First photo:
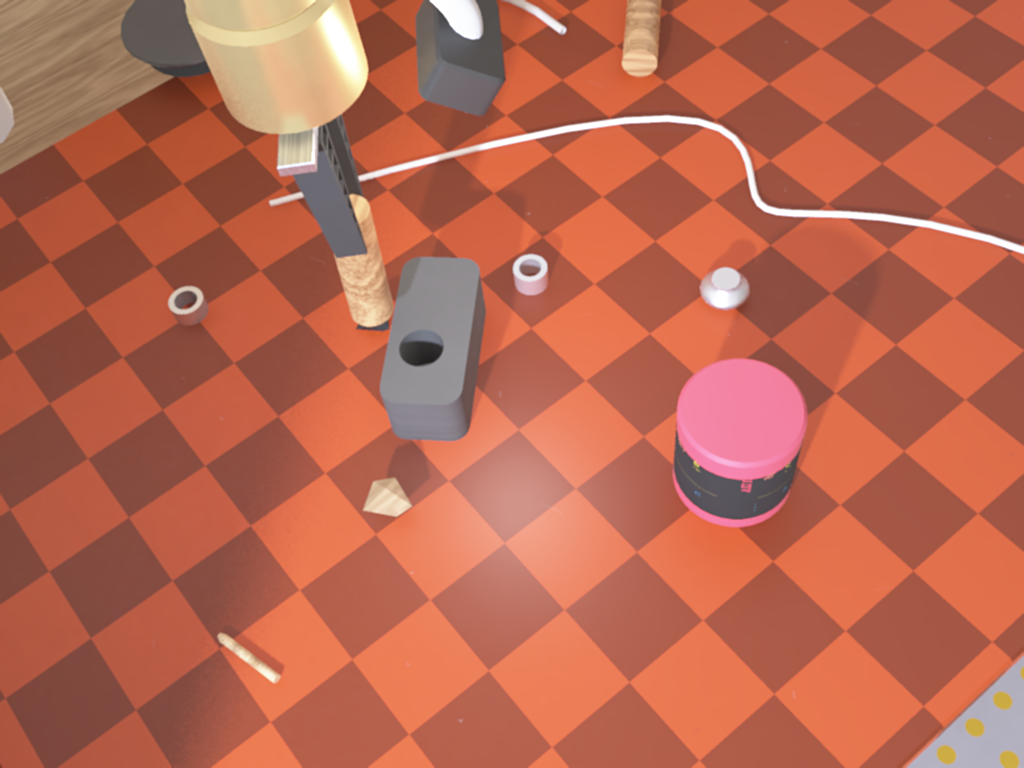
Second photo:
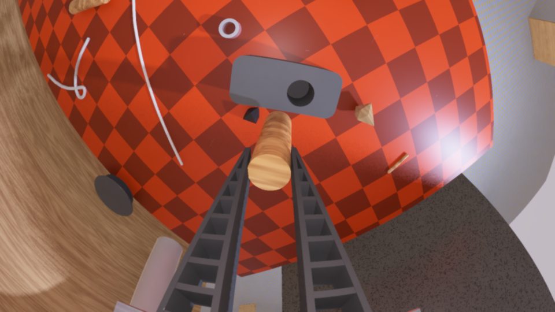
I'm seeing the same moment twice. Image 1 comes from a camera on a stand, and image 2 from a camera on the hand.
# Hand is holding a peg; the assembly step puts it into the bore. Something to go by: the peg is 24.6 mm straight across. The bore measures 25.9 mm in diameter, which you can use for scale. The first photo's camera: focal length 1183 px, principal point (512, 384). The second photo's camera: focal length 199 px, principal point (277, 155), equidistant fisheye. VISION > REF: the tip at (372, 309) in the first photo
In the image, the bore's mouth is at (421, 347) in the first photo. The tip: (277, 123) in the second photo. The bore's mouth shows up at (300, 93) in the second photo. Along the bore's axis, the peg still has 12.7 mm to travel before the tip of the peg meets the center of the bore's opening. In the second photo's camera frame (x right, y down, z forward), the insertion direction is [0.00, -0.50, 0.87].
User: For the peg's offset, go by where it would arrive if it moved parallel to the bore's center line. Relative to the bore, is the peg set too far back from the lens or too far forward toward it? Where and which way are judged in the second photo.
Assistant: Too far back from the lens, 21.0 mm.

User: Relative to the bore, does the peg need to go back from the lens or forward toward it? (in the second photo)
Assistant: Forward toward the lens, 21.0 mm.

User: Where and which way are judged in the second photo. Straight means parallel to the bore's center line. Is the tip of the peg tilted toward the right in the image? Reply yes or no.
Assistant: yes

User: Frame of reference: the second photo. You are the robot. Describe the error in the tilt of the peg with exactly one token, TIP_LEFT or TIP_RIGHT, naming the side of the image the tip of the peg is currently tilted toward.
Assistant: TIP_RIGHT

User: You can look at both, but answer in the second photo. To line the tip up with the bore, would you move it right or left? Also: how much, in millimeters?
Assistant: Right, 26.1 mm

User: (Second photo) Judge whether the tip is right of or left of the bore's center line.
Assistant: Left
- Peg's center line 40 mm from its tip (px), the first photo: (359, 262)
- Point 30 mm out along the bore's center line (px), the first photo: (413, 317)
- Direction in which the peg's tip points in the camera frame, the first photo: [0.07, 0.60, 0.80]
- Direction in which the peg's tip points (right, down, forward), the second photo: [0.07, -0.49, 0.87]
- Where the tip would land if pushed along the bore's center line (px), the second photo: (277, 119)
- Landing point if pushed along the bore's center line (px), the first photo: (376, 322)

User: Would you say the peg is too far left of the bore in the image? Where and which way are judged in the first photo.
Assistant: Yes
